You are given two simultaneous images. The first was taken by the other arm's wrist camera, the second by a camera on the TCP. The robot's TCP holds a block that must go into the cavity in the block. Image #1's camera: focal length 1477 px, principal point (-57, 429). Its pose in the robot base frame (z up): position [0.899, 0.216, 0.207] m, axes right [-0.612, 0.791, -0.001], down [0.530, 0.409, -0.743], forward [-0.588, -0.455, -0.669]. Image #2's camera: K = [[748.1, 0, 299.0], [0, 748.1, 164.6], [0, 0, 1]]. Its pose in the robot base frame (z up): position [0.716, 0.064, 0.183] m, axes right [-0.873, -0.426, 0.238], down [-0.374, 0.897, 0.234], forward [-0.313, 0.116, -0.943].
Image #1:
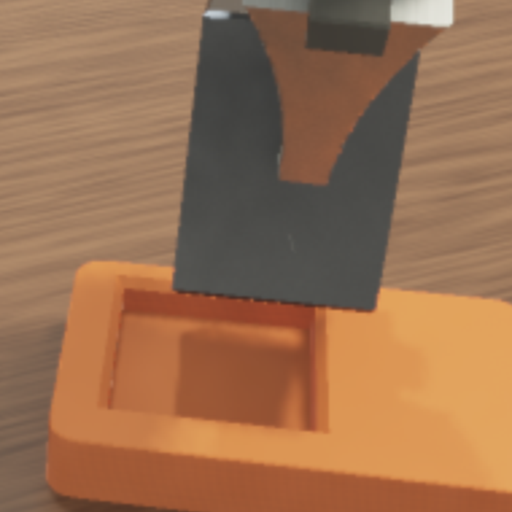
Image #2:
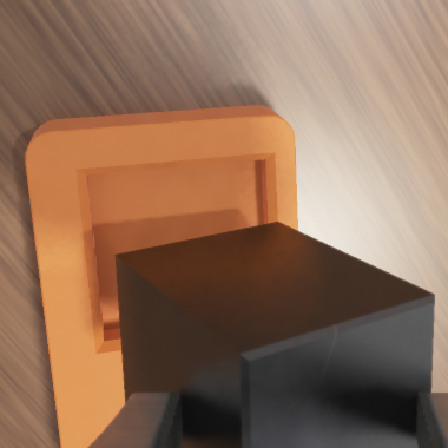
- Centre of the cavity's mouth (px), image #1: (216, 349)
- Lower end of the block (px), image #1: (271, 277)
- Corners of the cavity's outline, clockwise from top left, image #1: (124, 280), (316, 300), (318, 425), (107, 402)
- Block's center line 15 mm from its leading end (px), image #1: (281, 203)
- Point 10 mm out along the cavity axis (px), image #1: (222, 310)
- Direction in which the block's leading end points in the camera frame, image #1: [-0.05, 0.92, 0.38]
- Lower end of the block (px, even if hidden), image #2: (203, 318)
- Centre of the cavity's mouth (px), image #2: (185, 253)
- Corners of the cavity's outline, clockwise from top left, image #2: (86, 177), (267, 161), (274, 321), (103, 345)
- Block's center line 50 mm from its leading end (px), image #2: (341, 427)
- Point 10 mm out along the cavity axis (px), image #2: (189, 268)
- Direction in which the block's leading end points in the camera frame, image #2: [-0.55, -0.19, 0.81]
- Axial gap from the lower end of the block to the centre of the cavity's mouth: 18.2 mm
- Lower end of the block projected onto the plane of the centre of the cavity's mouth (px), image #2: (194, 286)
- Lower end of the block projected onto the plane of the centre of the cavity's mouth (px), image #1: (258, 348)

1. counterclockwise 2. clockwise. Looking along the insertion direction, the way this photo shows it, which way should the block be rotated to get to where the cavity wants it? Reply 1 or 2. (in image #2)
1

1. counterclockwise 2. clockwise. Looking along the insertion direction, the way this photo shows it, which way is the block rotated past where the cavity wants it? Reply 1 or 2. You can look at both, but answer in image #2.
2

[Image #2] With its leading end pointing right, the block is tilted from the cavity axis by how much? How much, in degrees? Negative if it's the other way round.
-20

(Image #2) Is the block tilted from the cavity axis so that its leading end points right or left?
Left

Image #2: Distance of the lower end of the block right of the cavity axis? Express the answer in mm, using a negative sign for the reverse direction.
0.0

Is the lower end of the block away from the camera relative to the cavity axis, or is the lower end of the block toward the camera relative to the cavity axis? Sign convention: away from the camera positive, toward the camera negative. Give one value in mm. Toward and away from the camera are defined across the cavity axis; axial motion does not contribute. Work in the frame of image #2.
8.7

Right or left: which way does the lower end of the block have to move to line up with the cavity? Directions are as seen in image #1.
Left

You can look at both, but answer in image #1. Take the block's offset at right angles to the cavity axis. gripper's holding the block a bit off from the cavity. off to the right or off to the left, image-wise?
to the right
